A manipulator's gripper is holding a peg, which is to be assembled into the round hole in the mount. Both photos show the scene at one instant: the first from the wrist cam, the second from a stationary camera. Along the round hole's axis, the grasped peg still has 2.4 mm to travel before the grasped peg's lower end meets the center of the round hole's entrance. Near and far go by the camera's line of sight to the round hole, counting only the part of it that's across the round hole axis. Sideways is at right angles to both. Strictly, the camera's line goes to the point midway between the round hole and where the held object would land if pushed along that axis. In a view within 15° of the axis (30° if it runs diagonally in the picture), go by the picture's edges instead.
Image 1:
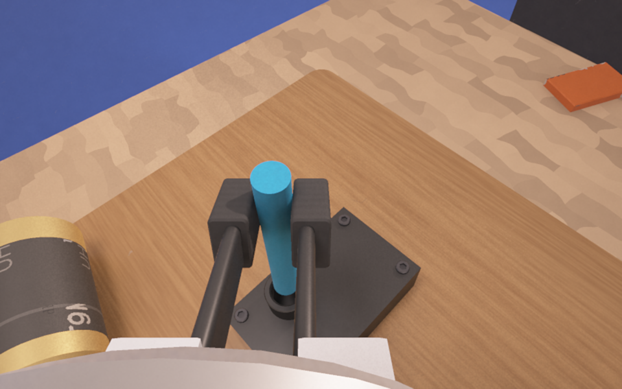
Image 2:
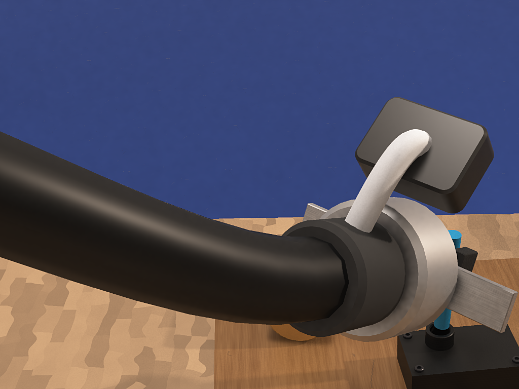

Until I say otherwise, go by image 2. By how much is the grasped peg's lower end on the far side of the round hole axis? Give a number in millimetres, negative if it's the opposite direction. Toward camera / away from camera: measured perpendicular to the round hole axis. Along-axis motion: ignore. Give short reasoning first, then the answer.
Image 2: bottom at x=441, y=324, round hole at x=440, y=329
Image 1: bottom at x=286, y=282, round hole at x=286, y=289
Let g be the gap along the axis, d the offset away from image 2's camera, and s the offset to the right in image 2
s ≈ 0.9 mm
In image 2 it looks 2.7 mm out along the axis: 0.8 g + 0.6 d = 2.7
In image 1 it looks 2.3 mm out along the axis: 0.37 g + 0.92 d + 0.14 s = 2.3
Solving: g = 2.3 mm, d = 1.4 mm
So: 1.4
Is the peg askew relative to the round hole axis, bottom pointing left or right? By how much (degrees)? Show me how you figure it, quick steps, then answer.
Bottom at x=441, y=324
50 mm back along its center line: x=449, y=260
If it were straight, that would be at x=444, y=258
The difference has a component of 5.3 px right
At about 1.68 px/mm, that's 5.3 / 1.68 = 3.2 mm
Its rear end leans asin(3.2 / 50) = 4° that way, so its bottom points left
So: Left, 4°
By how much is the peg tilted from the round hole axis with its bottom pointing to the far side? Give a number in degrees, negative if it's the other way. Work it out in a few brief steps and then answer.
If it were straight, the peg would be seen about 53° from end-on
It's seen about 51° from end-on
Its rear end leans 53 - 51 = 2° to the near side, so its bottom points to the far side
So: 2
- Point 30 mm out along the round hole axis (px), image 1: x=274, y=256
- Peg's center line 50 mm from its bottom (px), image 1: x=276, y=217
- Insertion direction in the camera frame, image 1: [0.07, 0.56, 0.83]
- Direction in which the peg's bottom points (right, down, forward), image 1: [0.00, 0.56, 0.83]
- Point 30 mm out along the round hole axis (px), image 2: x=441, y=289
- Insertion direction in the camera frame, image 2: [0.05, 0.87, 0.49]
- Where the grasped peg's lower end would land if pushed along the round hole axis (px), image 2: x=441, y=327
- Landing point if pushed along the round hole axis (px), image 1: x=286, y=285
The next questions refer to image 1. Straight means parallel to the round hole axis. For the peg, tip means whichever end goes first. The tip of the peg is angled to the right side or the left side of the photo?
It is angled to the left side.
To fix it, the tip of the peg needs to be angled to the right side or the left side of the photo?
It needs to be angled to the right side.
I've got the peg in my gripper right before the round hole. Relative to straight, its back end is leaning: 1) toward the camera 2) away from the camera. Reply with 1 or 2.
1
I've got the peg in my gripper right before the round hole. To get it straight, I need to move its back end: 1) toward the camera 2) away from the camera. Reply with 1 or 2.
2
